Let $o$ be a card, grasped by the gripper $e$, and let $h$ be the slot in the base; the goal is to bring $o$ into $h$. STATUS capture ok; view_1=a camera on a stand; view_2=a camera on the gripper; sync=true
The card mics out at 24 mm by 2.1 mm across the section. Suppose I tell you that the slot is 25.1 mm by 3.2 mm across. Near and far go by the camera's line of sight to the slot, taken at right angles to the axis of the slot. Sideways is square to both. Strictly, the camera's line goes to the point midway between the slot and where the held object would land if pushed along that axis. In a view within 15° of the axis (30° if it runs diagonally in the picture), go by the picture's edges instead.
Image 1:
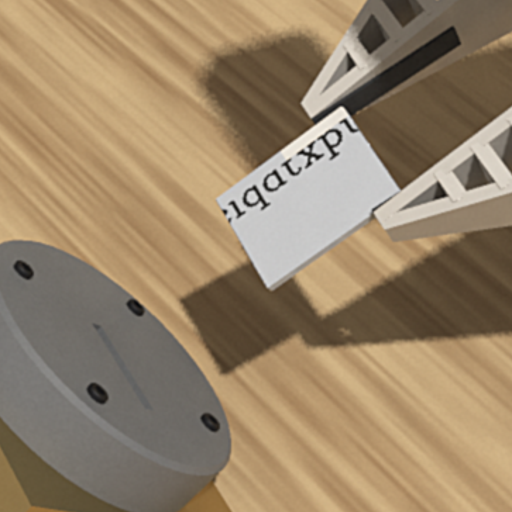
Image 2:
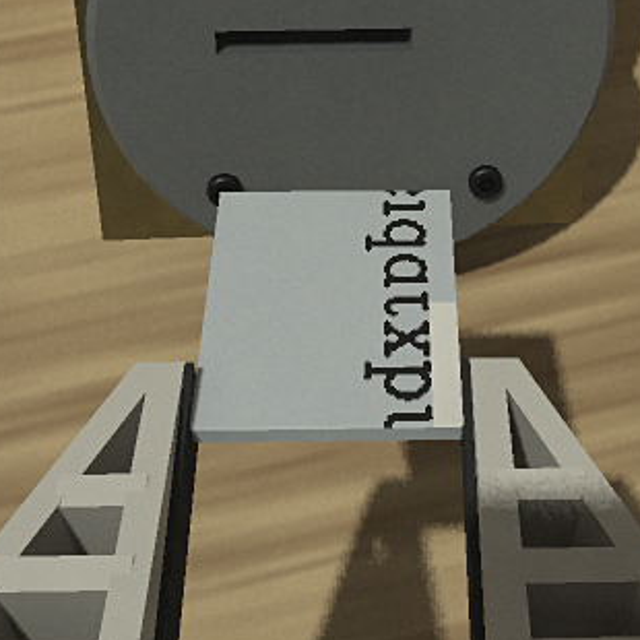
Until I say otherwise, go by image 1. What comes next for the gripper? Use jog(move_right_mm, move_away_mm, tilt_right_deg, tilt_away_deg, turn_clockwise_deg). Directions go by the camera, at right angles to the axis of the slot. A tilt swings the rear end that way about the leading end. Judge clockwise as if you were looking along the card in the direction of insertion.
jog(-0.4, 0.0, -10, -4, 3)
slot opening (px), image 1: (122, 366)
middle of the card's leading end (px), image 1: (242, 244)
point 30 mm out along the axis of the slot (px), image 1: (216, 268)
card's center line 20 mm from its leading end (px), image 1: (323, 186)
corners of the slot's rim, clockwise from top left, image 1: (91, 323), (101, 325), (154, 410), (144, 408)
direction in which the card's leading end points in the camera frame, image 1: [-0.77, 0.57, 0.29]
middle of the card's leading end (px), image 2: (335, 197)
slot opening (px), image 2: (314, 41)
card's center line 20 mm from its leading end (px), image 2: (330, 336)
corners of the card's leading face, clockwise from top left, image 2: (220, 190), (449, 189), (449, 204), (222, 205)
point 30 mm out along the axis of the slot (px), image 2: (333, 159)
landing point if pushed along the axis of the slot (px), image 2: (312, 43)
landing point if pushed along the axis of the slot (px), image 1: (123, 367)
